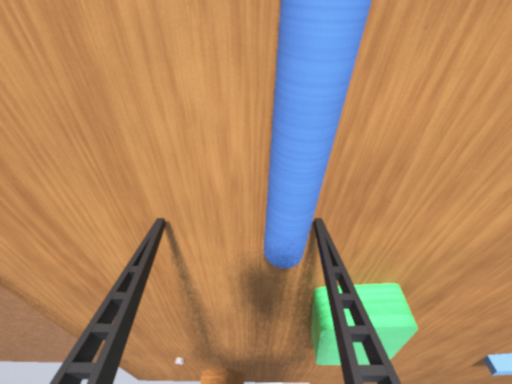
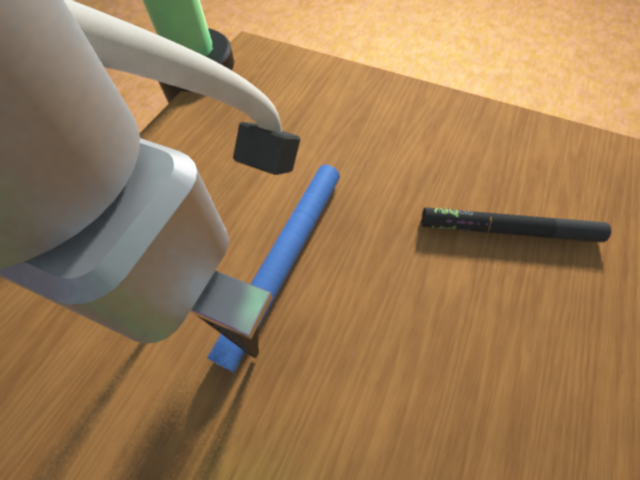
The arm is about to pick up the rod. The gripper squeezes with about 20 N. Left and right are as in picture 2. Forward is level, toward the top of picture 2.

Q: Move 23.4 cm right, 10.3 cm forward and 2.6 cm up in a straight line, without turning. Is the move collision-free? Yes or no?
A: No
